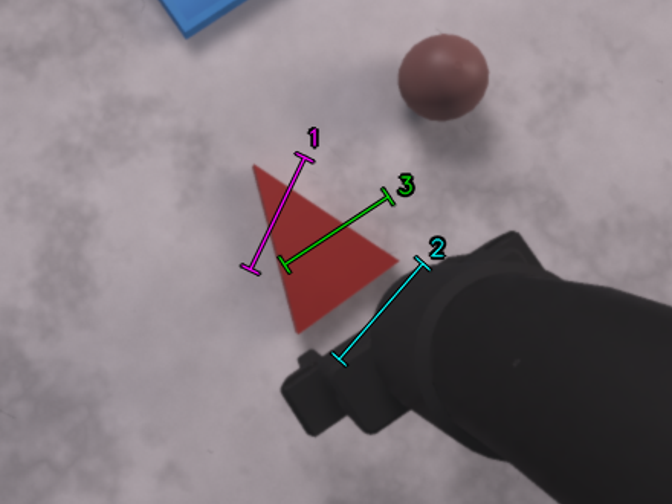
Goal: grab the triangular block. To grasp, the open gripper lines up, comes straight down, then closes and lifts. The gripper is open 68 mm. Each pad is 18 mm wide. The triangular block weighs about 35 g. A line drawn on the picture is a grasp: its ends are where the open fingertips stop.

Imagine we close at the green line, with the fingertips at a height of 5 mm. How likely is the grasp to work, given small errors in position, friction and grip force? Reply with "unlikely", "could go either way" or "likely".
unlikely
